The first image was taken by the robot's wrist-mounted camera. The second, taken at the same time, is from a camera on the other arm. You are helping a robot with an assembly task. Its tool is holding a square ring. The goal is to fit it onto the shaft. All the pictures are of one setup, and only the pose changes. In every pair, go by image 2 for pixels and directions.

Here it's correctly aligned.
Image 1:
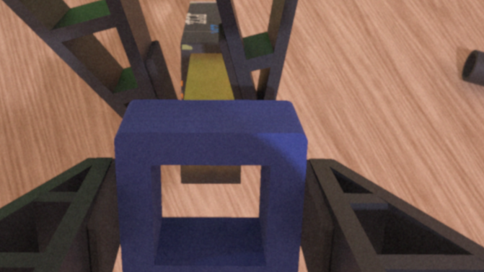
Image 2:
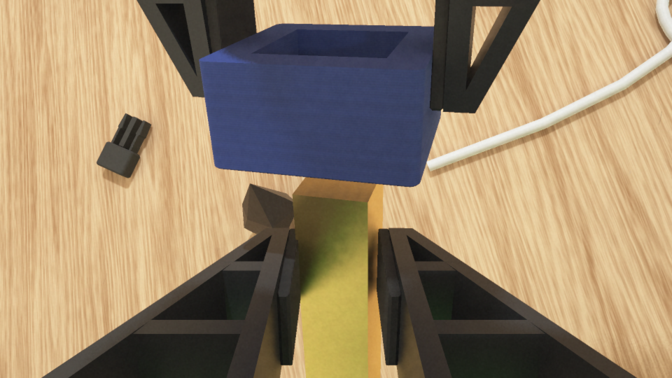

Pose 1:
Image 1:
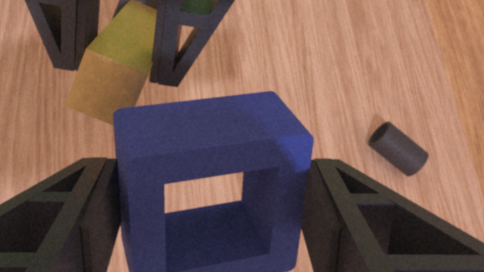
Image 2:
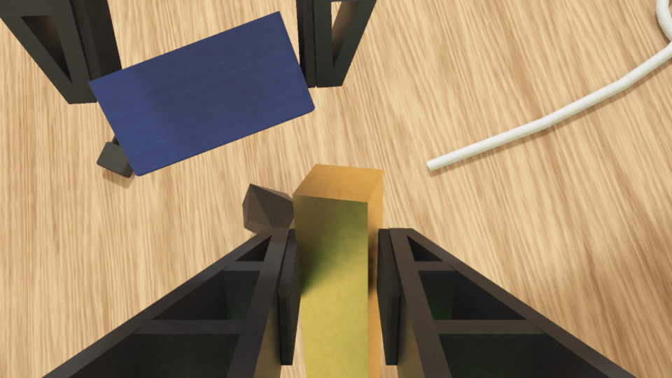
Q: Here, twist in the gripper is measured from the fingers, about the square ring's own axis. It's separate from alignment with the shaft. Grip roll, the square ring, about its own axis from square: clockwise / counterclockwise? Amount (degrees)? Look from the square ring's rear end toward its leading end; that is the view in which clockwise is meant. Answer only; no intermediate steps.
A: clockwise, 1.3°

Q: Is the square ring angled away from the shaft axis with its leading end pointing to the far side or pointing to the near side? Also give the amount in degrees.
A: near side, 8.7°
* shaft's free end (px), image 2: (339, 181)
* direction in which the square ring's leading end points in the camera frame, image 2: [0.33, 0.88, 0.33]

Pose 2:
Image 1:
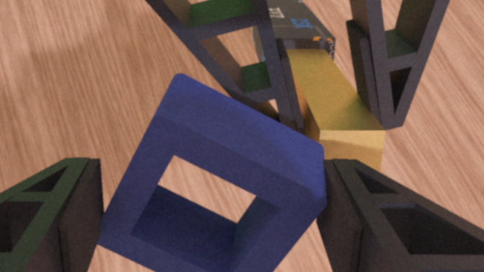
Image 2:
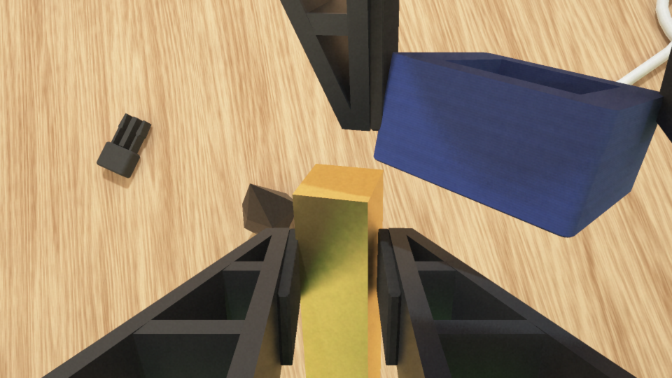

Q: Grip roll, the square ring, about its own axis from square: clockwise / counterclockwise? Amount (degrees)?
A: clockwise, 25.8°

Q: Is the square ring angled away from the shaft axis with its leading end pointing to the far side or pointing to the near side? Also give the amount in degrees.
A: near side, 5.9°
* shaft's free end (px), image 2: (339, 181)
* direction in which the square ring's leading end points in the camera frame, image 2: [-0.15, 0.91, 0.38]

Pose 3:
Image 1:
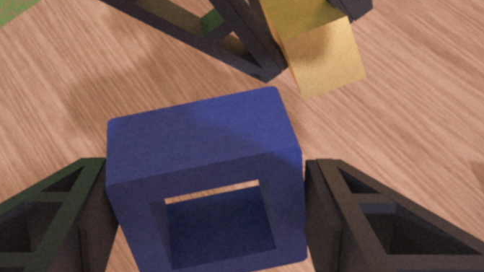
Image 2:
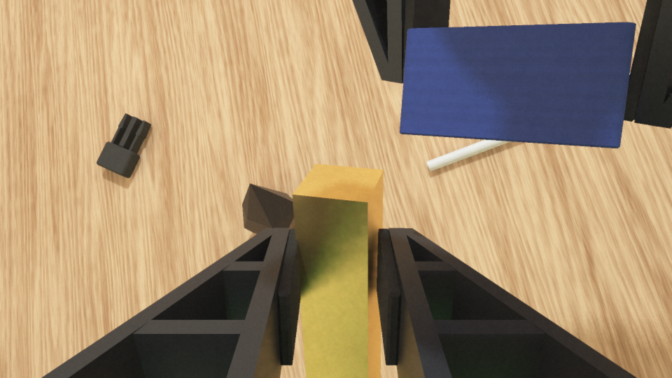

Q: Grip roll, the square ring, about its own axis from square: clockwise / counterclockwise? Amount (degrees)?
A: counterclockwise, 8.9°

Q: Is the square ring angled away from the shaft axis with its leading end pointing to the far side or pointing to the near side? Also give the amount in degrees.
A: near side, 20.4°
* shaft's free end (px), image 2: (339, 181)
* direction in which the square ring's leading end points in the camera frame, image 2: [-0.06, 0.99, 0.13]
